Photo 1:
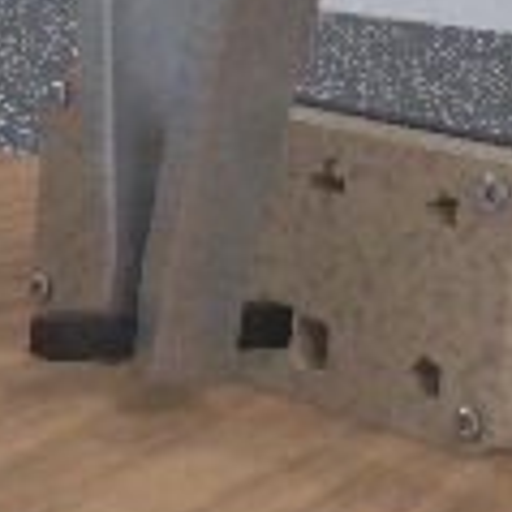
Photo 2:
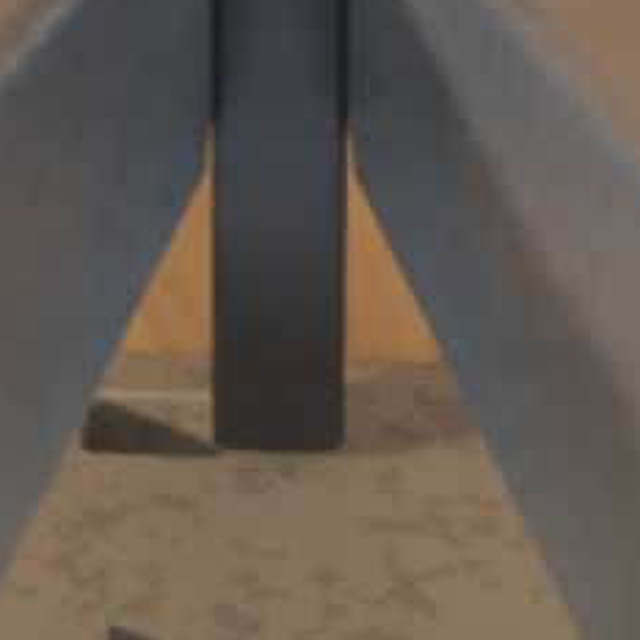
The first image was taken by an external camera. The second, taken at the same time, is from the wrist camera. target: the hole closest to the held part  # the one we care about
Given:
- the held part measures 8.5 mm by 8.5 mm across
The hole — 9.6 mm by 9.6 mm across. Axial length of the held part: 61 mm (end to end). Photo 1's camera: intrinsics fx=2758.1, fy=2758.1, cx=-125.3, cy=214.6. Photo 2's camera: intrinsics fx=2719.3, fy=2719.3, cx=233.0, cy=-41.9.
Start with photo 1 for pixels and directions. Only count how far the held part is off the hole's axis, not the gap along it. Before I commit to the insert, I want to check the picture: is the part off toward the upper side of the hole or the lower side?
It's off toward the upper side in the picture.
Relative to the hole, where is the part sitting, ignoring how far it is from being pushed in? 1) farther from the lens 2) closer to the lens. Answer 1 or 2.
1
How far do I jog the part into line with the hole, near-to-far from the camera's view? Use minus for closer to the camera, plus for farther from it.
-7 mm
